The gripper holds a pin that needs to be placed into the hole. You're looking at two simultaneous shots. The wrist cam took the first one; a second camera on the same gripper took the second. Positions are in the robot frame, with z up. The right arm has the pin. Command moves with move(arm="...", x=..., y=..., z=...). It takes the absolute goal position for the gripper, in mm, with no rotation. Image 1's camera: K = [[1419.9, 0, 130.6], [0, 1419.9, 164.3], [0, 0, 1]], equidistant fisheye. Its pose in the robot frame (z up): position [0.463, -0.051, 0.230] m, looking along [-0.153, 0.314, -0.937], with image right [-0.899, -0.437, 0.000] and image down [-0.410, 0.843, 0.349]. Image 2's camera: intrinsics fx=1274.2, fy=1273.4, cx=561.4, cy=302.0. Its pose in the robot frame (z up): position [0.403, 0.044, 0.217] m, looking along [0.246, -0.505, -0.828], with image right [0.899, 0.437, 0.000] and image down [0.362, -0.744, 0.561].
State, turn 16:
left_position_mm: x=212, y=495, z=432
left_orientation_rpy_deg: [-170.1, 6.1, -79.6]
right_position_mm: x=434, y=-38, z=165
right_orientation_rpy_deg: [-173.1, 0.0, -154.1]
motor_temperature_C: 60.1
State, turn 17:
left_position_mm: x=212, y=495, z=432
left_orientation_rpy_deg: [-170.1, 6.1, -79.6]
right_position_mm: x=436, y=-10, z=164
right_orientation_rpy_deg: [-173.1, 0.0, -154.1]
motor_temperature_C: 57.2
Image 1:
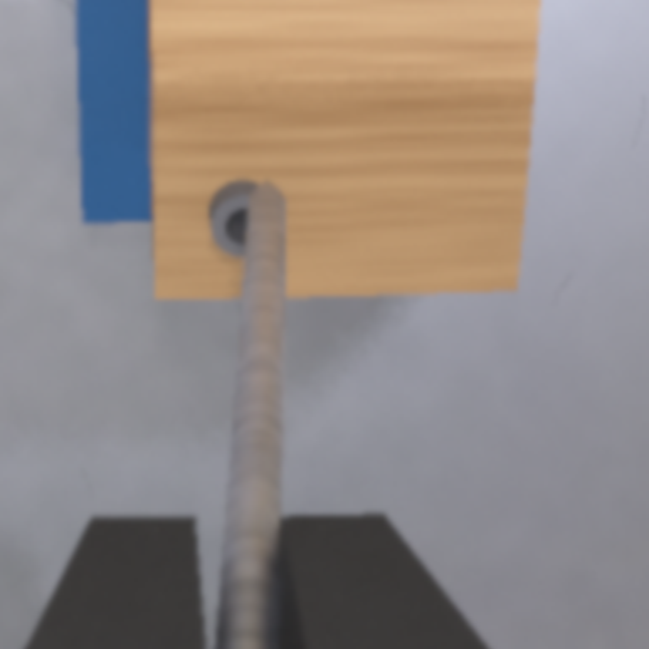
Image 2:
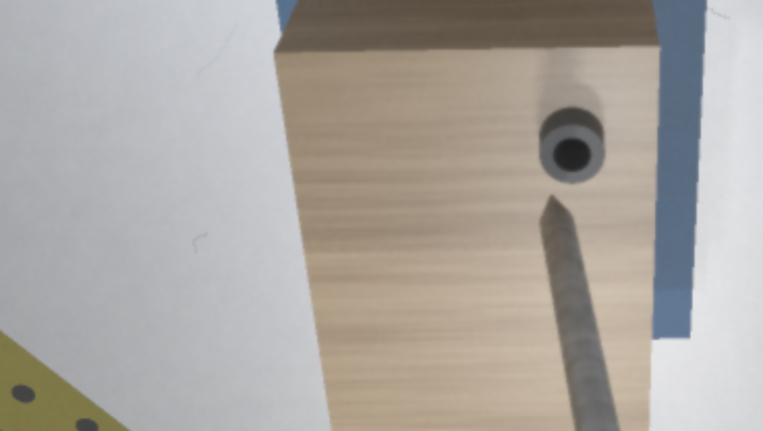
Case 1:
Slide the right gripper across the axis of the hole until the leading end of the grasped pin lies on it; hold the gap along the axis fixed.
move(arm="right", x=436, y=-5, z=164)

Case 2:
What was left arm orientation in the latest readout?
[-170.1, 6.1, -79.6]

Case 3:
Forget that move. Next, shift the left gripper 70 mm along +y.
move(arm="left", x=212, y=565, z=432)
